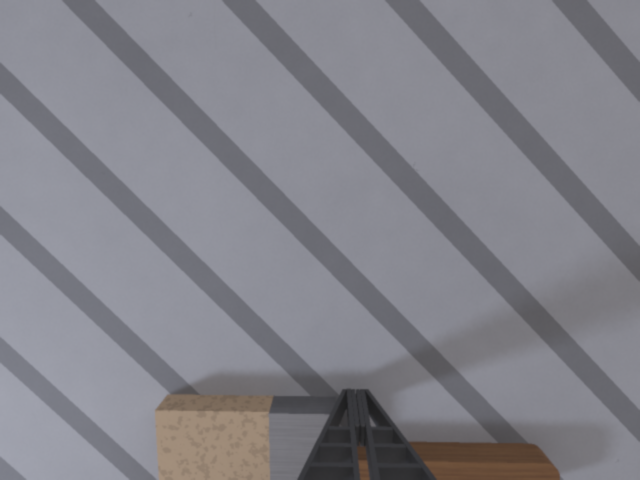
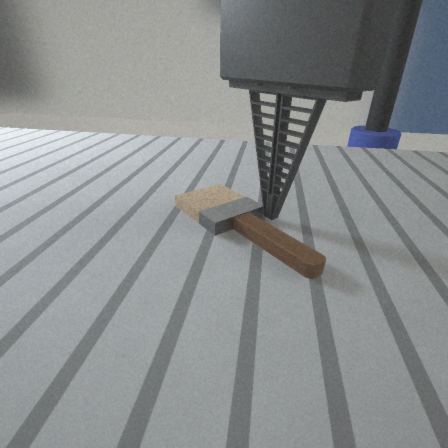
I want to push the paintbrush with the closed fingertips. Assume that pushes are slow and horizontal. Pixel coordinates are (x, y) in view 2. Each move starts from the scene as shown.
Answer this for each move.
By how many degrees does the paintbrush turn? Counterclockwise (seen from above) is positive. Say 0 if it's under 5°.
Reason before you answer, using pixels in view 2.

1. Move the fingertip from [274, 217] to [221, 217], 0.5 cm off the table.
Center of mass: [234, 216]
The line of the push goes through the center of mass.
That leaves almost no lever to turn it.
Answer: 0

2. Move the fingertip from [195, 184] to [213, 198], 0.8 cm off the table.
Center of mass: [234, 216]
The line of the push goes through the center of mass.
That leaves almost no lever to turn it.
Answer: 0
